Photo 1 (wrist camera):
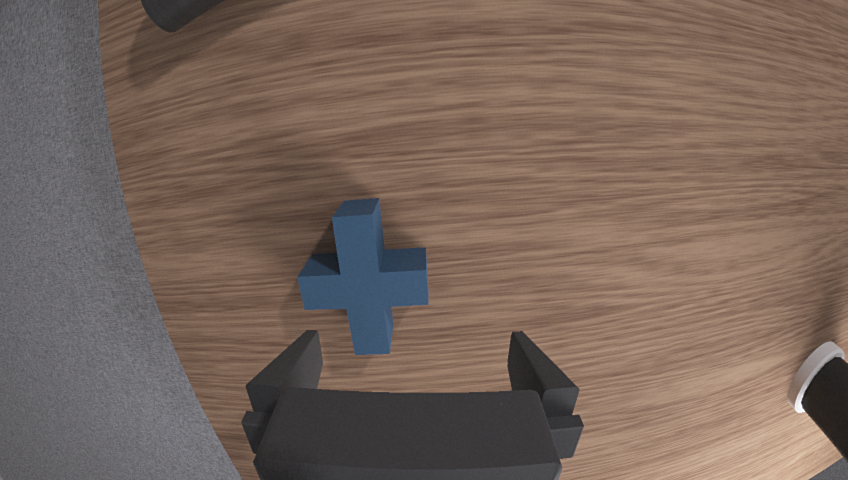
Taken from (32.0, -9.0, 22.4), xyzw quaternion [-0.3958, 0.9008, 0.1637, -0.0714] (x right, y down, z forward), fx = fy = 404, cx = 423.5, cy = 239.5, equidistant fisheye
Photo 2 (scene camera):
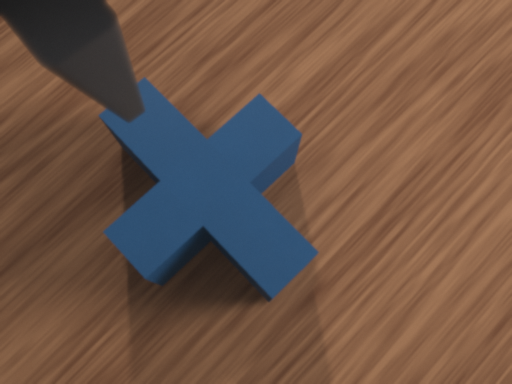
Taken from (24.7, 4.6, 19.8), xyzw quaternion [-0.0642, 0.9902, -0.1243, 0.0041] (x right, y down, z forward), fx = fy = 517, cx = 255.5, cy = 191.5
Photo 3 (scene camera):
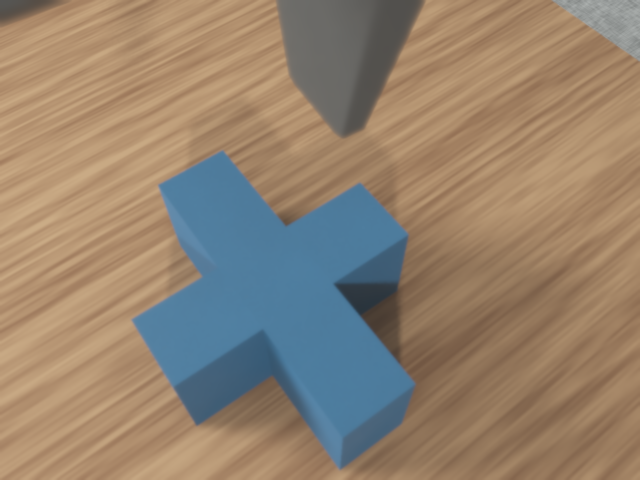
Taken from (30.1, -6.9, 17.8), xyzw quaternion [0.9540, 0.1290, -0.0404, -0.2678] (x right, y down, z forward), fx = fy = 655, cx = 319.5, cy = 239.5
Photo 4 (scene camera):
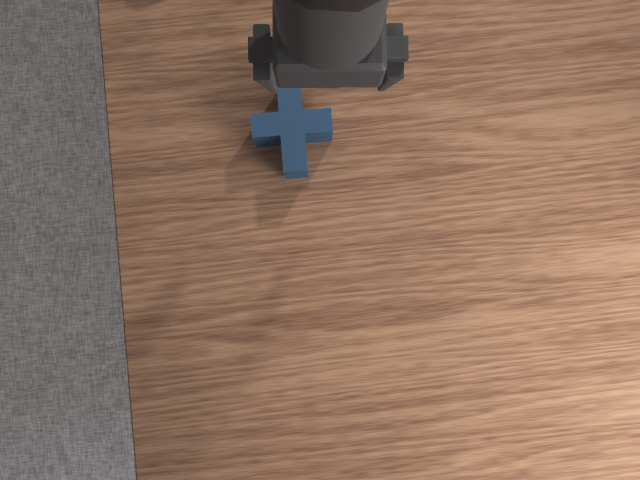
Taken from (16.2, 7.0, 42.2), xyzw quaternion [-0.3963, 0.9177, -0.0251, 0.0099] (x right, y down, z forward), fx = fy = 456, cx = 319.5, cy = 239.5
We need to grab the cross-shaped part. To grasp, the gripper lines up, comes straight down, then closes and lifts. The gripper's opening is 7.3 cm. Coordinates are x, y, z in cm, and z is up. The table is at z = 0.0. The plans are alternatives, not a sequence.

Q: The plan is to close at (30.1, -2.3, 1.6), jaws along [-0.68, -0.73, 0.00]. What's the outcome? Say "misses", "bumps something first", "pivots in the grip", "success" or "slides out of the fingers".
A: success

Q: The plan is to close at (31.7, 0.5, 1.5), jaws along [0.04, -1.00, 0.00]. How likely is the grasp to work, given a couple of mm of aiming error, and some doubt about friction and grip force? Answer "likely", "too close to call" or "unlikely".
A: unlikely

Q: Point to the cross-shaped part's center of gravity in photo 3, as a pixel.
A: (278, 303)

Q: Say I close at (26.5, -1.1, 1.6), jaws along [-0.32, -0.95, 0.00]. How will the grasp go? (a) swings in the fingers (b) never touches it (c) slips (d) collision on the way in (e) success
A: d

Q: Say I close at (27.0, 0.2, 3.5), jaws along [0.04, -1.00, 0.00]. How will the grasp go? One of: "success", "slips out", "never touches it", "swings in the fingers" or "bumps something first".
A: never touches it

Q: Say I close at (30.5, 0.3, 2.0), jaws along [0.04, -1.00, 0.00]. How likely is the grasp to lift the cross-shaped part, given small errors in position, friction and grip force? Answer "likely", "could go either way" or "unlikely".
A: could go either way

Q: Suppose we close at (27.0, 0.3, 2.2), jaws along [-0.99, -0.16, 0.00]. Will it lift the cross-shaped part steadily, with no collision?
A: Yes

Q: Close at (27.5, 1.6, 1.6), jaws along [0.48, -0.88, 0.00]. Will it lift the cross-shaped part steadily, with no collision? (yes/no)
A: no
